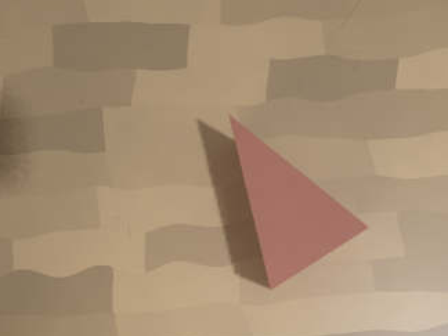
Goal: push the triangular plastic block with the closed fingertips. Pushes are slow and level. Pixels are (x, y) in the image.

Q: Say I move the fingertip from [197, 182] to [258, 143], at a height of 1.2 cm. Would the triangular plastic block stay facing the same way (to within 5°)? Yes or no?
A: No
